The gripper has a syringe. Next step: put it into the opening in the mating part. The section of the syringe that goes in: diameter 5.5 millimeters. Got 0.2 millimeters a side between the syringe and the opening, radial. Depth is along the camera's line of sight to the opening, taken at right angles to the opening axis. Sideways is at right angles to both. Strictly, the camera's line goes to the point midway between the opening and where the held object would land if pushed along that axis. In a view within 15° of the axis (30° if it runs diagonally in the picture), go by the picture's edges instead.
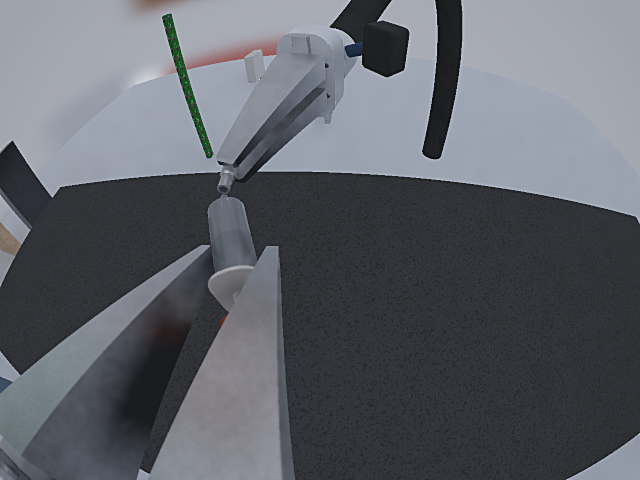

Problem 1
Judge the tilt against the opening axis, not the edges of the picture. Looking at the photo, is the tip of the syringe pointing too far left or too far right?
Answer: It's pointing too far left.
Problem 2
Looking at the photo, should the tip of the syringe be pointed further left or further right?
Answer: It should be pointed further right.
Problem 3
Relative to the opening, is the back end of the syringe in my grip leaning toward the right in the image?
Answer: Yes
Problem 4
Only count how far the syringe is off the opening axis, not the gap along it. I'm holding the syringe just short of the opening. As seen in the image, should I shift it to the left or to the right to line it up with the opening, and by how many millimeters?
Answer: To the left, 2 mm
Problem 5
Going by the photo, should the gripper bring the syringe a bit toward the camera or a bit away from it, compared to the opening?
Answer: A bit toward the camera, 2 mm.
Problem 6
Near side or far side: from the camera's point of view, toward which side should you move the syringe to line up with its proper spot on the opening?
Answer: Near side
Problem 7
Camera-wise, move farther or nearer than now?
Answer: Nearer
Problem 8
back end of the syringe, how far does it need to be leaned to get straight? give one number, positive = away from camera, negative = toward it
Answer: +11°
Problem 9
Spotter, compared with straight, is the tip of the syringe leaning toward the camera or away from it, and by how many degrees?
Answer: Away from the camera, 11°
